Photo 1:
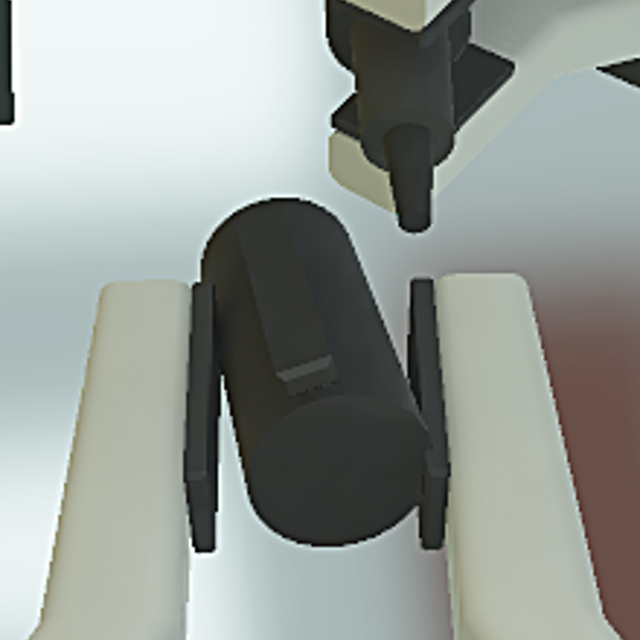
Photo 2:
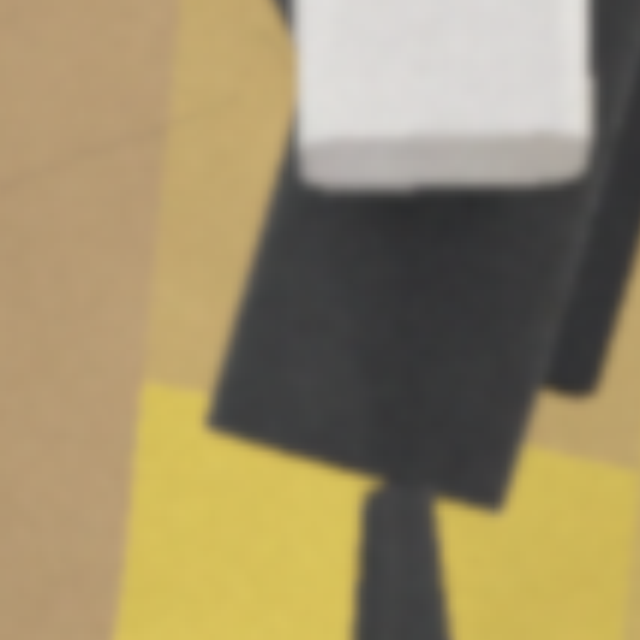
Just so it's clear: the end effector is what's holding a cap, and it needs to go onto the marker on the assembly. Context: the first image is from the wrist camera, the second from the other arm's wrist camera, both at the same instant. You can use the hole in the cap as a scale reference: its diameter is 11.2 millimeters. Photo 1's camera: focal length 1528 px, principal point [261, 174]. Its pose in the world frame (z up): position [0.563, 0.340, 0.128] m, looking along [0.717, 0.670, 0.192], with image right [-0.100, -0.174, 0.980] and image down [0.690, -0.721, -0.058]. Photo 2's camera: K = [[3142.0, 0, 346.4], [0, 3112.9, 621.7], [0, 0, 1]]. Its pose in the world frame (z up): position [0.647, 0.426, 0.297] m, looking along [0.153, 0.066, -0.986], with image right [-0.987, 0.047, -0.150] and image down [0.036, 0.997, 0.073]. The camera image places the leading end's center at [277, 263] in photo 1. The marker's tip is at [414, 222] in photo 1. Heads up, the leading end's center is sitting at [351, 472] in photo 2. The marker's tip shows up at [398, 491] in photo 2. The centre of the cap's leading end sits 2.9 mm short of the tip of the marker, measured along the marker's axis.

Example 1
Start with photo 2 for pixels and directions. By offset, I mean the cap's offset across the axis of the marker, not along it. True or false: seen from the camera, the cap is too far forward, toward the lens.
False
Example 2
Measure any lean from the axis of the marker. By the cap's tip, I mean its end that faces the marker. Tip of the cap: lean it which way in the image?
Right
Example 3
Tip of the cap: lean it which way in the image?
Right
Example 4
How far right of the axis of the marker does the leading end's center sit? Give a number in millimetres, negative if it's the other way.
-2.0
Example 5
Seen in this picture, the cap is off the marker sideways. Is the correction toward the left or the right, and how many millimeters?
Toward the right, 2.0 mm
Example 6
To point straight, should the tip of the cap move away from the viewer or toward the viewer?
toward
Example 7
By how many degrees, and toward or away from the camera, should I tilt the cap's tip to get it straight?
10 degrees, toward the camera.
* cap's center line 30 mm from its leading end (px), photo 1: [340, 470]
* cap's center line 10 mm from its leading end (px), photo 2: [414, 261]
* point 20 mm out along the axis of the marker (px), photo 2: [388, 22]
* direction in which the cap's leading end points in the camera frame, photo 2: [-0.28, 0.96, 0.06]
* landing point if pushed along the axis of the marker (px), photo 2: [353, 535]
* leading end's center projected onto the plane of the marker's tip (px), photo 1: [277, 240]
